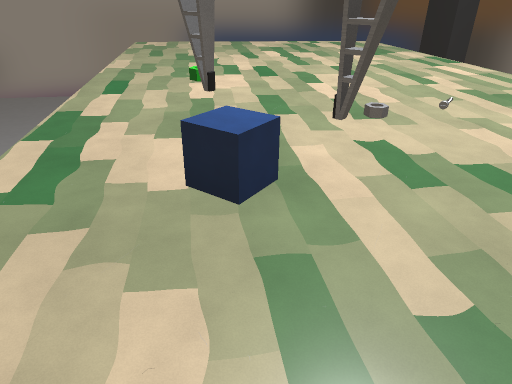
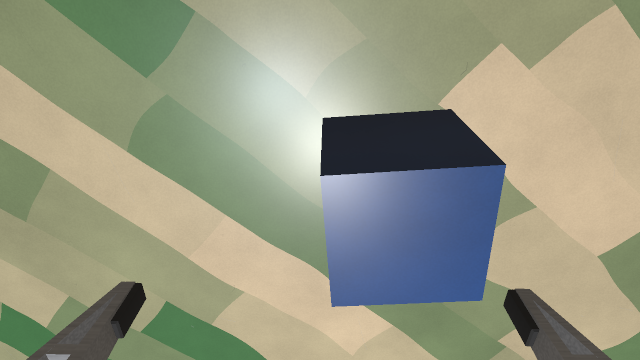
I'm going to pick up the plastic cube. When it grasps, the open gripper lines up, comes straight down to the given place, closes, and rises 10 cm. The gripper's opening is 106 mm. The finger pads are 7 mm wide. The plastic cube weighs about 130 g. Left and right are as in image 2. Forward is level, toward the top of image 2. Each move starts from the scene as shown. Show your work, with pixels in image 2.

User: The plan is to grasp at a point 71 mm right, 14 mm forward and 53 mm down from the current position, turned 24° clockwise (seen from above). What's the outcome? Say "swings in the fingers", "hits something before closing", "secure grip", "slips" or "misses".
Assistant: Open fingertips: (384, 120) and (603, 218)
Their height above the table: 14 mm
Way in: a finger hits the plastic cube at (393, 171).
Answer: hits something before closing

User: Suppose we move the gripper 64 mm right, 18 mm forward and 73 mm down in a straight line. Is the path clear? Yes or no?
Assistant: Path of the gripper's tip: (323, 293) to (469, 143)
Height above the table: 67 mm to -6 mm
After 82 mm, a finger hits the plastic cube at (325, 167).
Answer: No

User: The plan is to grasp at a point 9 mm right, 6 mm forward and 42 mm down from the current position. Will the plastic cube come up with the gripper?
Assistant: Open fingertips: (212, 199) and (485, 203)
Their height above the table: 25 mm
Way in: clear.
The fingers overlap it by 28 mm from their tips.
Width at the pads: 52 mm
Once gripped, the pads press on it head-on.
Weight: about 130 g
Center of mass: (395, 201), 2 mm horizontally from the middle of where it's gripped
The pads can hold that.
Answer: Yes.

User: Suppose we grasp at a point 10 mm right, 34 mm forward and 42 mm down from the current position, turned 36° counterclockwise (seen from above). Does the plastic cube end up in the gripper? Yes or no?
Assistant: Open fingertips: (240, 207) and (497, 38)
Their height above the table: 26 mm
Way in: clear.
The fingers overlap it by 27 mm from their tips.
They meet a corner or a slope.
That's too steep for friction to hold.
Answer: No

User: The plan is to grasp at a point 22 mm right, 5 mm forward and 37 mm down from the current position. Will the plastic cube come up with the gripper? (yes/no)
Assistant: Open fingertips: (241, 208) and (524, 212)
Their height above the table: 30 mm
Way in: clear.
The fingers overlap it by 23 mm from their tips.
Width at the pads: 52 mm
Once gripped, the pads press on it head-on.
Weight: about 130 g
Center of mass: (395, 201), 2 mm horizontally from the middle of where it's gripped
The pads can hold that.
Answer: yes

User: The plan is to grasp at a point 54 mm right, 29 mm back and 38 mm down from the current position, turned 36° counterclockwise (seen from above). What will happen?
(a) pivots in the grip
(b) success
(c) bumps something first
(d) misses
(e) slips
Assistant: Open fingertips: (347, 328) and (579, 217)
Their height above the table: 29 mm
Way in: clear.
Between the pads: nothing. They close 5 mm to the side of it.
Answer: d

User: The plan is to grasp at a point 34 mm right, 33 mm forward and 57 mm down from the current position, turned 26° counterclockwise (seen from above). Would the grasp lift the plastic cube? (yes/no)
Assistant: Open fingertips: (291, 174) and (555, 60)
Their height above the table: 11 mm
Way in: clear.
The fingers overlap it by 42 mm from their tips.
They meet a corner or a slope.
That's too steep for friction to hold.
Answer: no

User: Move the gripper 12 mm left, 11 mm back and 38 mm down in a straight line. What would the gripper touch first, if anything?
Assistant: Path of the gripper's tip: (323, 293) to (295, 242)
Height above the table: 67 mm to 29 mm
After 16 mm, a finger hits the plastic cube at (471, 265).
Answer: The plastic cube
